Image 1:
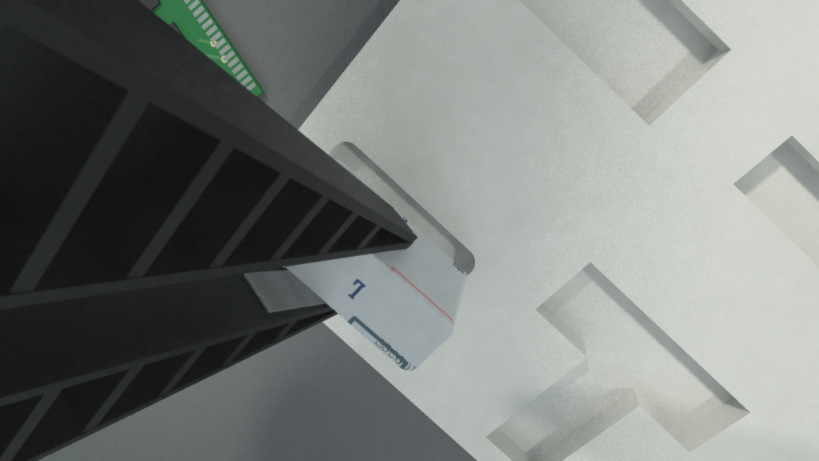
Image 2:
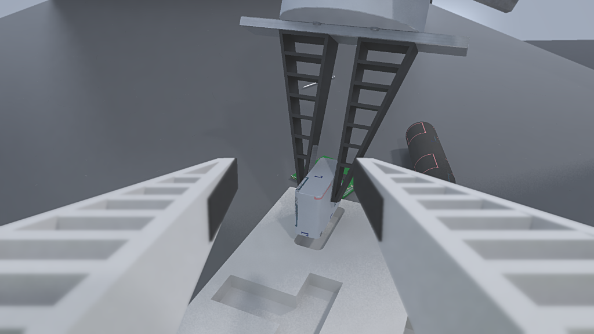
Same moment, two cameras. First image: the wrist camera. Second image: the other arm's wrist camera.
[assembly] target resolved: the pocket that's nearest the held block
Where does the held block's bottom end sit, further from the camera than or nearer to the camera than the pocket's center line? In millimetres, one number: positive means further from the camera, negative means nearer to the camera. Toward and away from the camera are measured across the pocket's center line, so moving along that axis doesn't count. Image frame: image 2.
-1

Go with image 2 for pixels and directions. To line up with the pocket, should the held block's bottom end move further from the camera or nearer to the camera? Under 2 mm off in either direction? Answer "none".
none

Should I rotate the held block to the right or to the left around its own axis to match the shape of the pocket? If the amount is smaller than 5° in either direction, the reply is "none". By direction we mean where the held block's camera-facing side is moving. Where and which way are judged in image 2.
none

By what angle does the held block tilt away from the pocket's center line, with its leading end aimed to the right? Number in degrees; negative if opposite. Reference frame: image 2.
0.1
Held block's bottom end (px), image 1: [384, 237]
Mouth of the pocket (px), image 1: [390, 223]
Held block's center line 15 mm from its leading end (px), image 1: [368, 257]
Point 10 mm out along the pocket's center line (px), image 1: [381, 234]
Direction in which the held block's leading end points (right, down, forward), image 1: [0.20, -0.30, 0.93]
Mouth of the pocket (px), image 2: [320, 224]
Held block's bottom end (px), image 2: [318, 215]
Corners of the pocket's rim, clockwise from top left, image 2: [320, 202], [346, 208], [321, 251], [291, 243]
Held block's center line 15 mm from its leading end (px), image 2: [319, 195]
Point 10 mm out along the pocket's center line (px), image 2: [321, 211]
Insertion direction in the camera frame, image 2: [-0.01, 0.88, 0.48]
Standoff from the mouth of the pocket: 7 mm
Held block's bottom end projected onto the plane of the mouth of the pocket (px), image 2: [318, 225]
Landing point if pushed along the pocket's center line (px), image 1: [390, 229]

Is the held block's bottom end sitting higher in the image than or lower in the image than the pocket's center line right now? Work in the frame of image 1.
Lower

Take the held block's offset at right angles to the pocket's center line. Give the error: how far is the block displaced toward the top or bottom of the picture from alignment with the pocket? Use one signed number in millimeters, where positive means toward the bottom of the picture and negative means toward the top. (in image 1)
+2 mm
